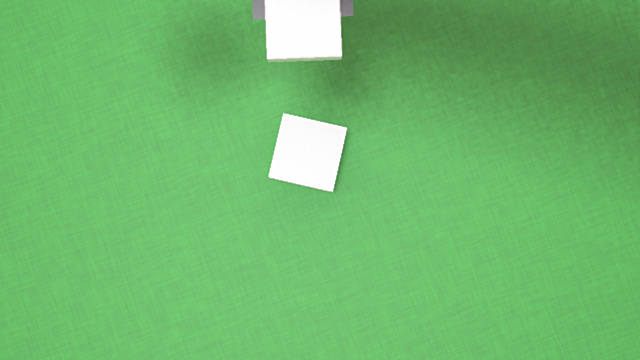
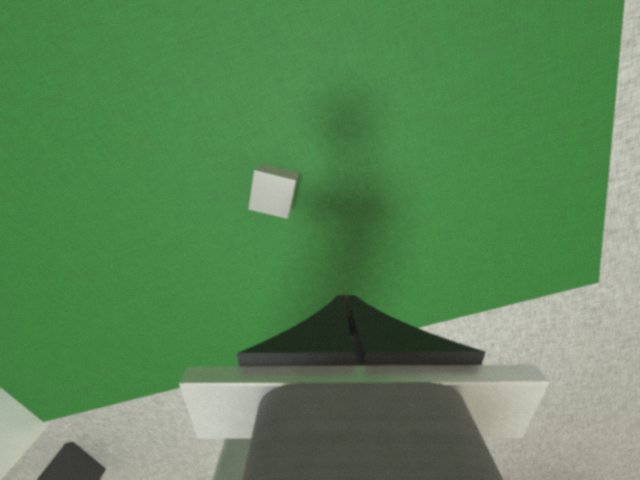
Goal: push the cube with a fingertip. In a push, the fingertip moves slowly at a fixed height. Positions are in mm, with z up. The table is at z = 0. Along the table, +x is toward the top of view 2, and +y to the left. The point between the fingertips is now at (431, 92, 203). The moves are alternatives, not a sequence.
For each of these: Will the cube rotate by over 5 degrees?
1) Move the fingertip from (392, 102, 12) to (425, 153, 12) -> Yes.
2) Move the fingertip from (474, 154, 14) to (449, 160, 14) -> Yes.
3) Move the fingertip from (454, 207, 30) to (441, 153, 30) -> Yes.
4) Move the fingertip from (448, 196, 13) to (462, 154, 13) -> Yes.
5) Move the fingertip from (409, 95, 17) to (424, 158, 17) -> Yes.
